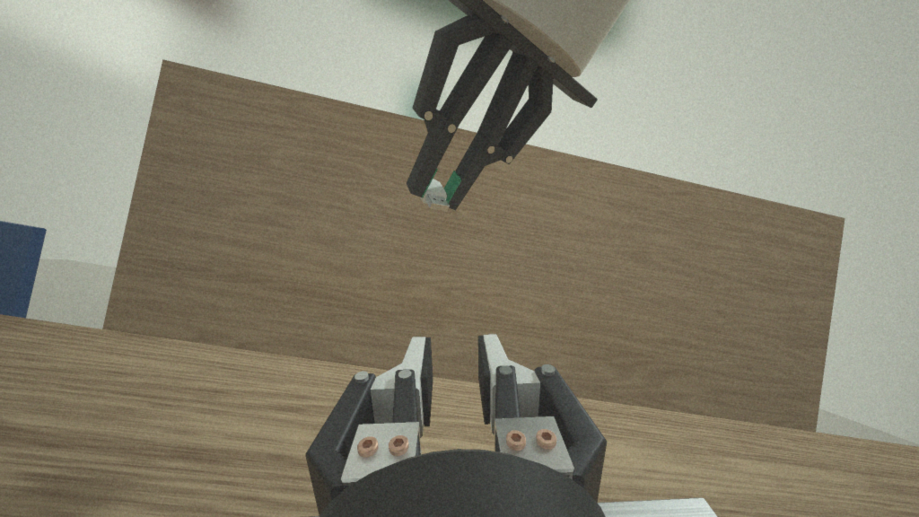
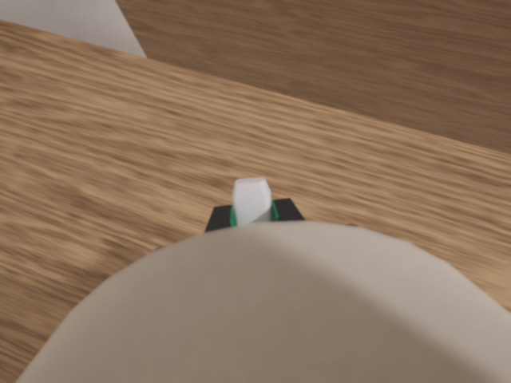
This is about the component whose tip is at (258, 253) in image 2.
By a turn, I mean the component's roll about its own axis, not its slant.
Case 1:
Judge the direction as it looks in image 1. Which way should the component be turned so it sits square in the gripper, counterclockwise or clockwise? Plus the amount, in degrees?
10° clockwise
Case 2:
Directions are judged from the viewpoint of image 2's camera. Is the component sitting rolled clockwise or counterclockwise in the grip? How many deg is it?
10° clockwise
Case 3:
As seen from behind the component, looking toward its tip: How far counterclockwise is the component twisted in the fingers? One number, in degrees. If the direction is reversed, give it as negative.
-10
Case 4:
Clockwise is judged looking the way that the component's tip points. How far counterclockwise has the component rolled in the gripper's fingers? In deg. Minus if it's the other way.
-10
